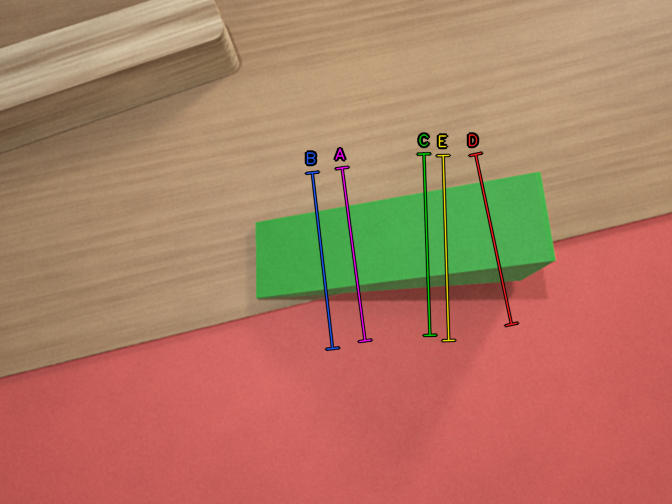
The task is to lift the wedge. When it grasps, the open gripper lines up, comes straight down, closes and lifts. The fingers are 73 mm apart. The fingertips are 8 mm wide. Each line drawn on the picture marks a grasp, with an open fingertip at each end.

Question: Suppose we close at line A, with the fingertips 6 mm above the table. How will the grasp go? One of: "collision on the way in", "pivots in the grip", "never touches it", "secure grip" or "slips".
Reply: secure grip
